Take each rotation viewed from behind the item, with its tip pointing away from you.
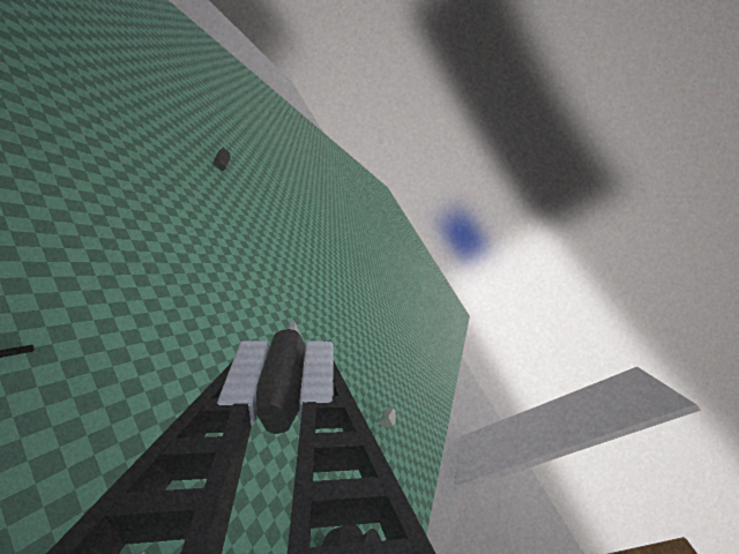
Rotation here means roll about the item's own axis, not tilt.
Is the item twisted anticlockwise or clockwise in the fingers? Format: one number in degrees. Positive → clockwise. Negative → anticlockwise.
-18
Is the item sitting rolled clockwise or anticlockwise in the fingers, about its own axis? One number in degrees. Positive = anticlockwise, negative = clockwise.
+18
